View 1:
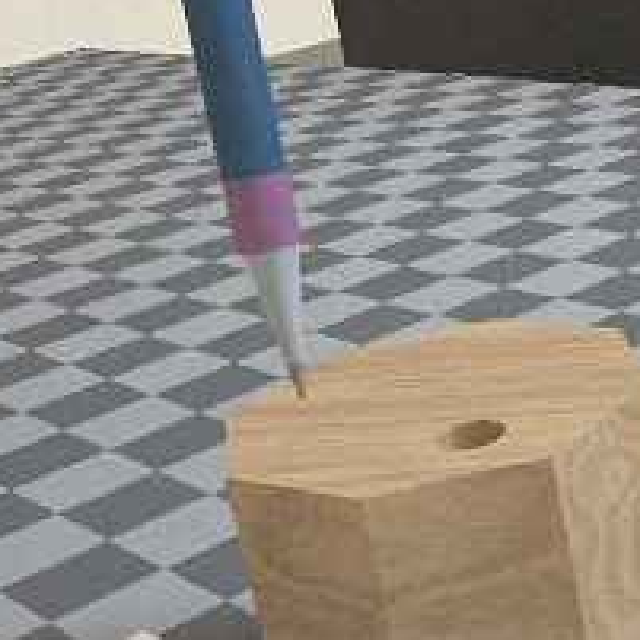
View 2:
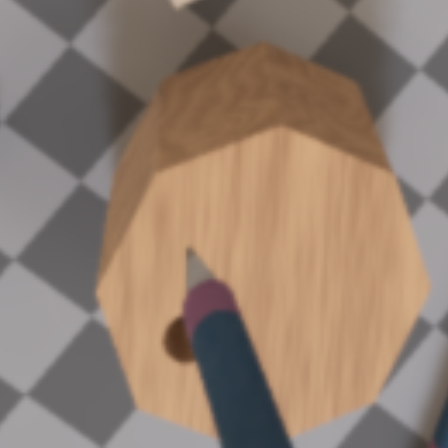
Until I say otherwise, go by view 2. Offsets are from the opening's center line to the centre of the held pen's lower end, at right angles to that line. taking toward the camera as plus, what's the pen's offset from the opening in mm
+22.3 mm

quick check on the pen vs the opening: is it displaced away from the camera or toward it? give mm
toward the camera, 22.3 mm

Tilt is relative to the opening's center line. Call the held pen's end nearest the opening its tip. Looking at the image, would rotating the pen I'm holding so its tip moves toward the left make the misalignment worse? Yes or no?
Yes

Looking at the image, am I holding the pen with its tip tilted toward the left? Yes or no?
Yes

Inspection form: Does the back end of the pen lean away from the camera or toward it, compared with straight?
The back end leans 2.8° toward the camera.

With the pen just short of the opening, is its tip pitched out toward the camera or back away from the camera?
Back away from the camera
